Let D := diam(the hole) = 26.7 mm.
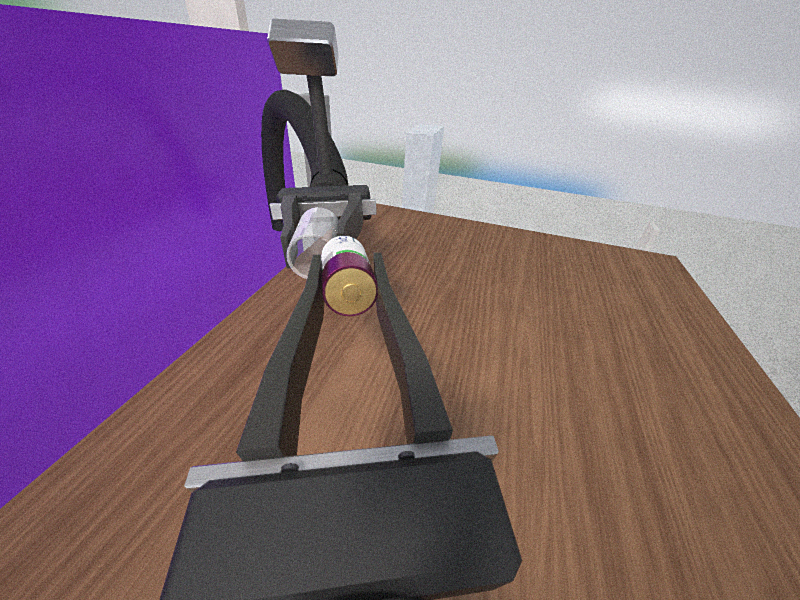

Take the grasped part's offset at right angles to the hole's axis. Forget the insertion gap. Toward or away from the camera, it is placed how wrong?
Too much toward the camera
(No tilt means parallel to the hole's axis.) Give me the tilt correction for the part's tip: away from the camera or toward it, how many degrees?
Toward the camera, 5°
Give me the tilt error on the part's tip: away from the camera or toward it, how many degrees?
Away from the camera, 5°
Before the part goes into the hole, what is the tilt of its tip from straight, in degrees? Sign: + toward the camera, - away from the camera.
-5°
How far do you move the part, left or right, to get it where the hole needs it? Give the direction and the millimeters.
18 mm left
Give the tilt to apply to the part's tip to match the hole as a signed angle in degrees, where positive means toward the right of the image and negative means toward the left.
+4°
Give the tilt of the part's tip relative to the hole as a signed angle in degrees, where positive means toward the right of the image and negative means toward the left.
-4°
